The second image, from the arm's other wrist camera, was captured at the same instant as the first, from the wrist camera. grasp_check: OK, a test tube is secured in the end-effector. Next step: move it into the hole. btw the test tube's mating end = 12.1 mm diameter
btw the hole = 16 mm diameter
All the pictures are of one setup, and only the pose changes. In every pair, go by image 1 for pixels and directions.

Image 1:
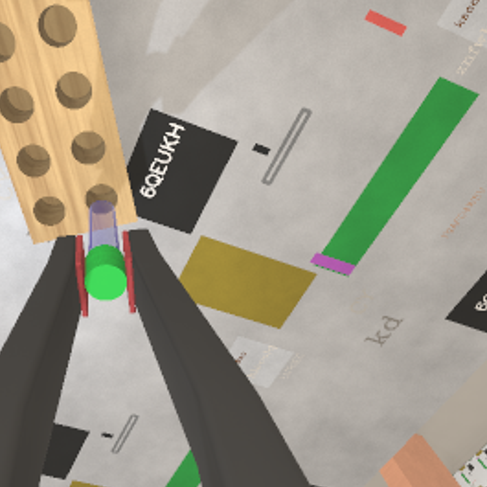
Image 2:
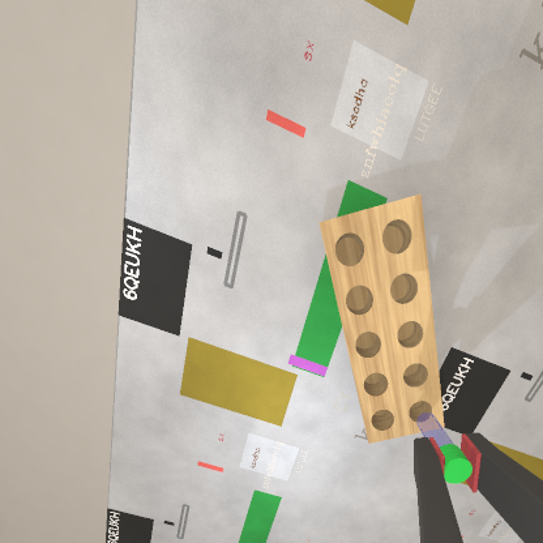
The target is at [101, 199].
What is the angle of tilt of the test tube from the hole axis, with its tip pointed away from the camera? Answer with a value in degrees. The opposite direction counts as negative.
0.0
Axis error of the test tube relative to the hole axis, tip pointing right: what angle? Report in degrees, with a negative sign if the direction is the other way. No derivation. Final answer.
0.0
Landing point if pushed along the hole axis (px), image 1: [101, 199]

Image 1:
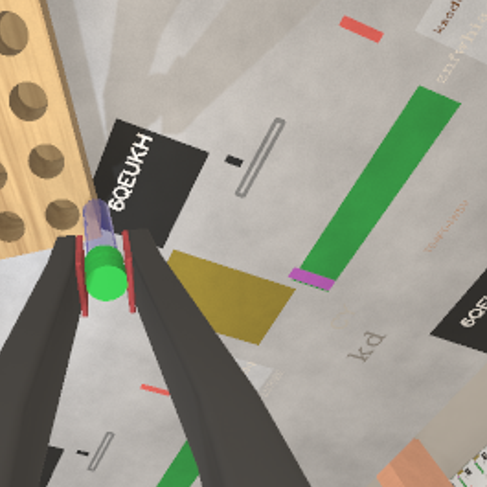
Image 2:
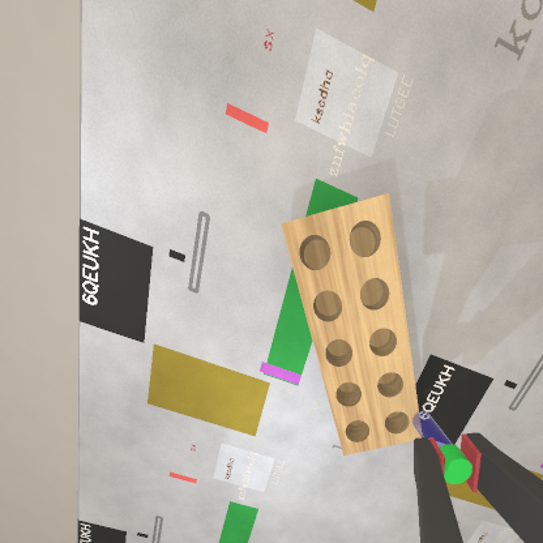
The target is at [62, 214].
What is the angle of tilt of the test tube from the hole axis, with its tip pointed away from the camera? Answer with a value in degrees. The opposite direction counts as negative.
-0.5
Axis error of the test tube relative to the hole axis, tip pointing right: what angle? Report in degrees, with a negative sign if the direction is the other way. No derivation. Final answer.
-3.1
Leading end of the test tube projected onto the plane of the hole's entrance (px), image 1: [95, 209]

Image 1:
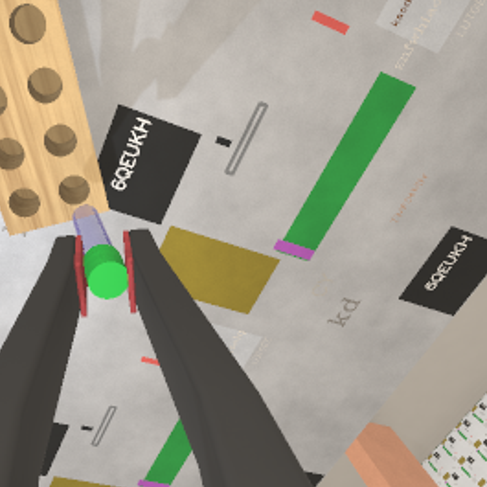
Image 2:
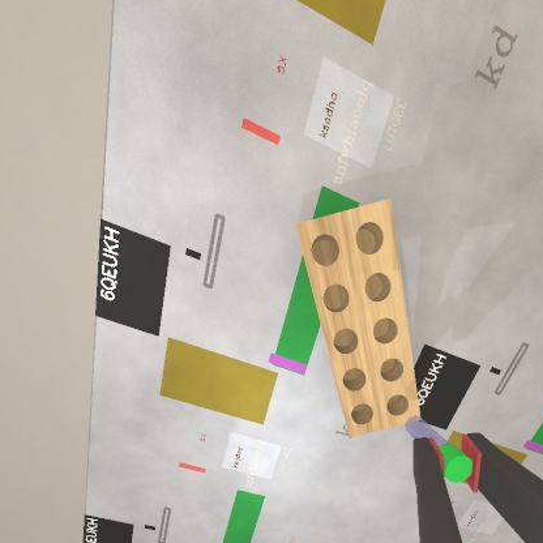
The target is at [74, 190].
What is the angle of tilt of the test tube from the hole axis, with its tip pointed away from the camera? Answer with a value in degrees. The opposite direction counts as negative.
1.3
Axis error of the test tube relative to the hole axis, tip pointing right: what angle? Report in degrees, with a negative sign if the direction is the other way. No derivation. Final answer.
-4.8
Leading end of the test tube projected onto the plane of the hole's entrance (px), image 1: [82, 196]

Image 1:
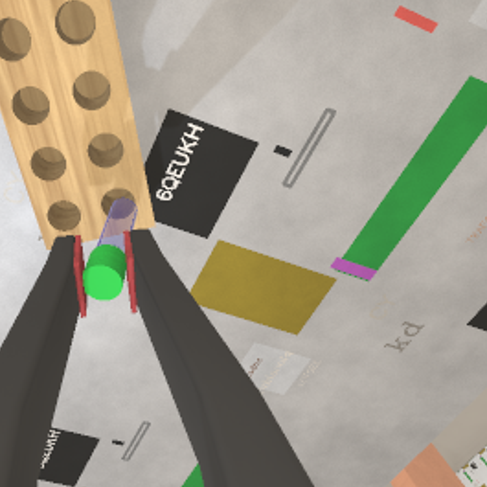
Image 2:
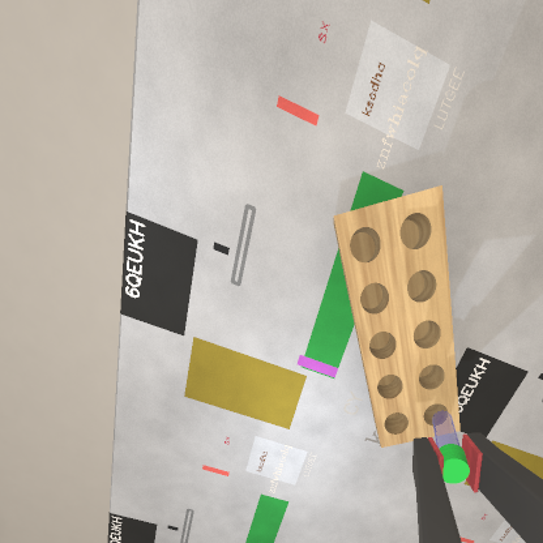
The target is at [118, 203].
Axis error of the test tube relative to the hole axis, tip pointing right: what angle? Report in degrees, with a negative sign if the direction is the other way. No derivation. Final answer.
11.2
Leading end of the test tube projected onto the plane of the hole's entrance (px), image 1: [123, 204]

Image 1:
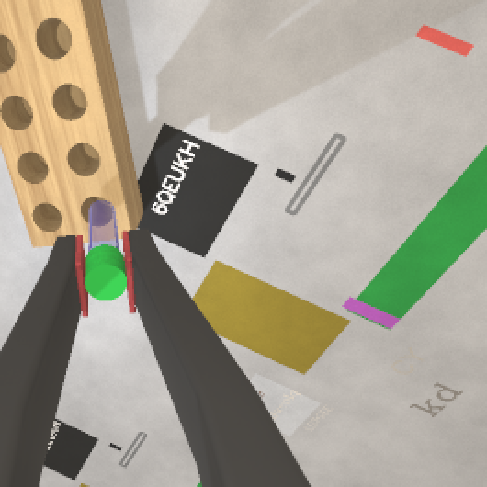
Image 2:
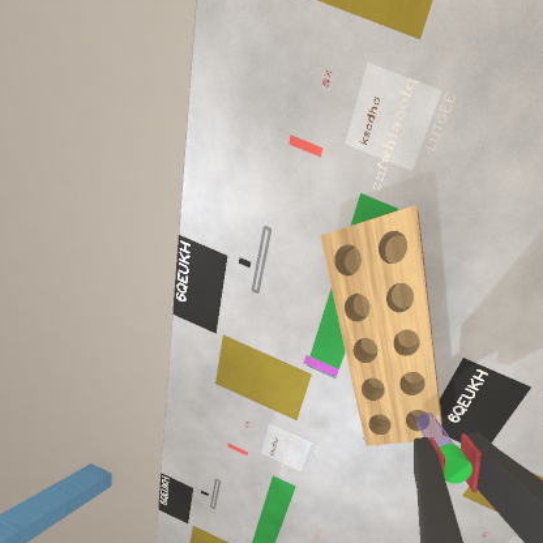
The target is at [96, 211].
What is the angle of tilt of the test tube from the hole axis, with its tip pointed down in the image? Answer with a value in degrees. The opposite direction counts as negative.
0.0
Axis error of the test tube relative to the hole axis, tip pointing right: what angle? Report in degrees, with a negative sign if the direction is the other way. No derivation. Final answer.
-15.4
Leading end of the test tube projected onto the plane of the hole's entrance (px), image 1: [106, 203]
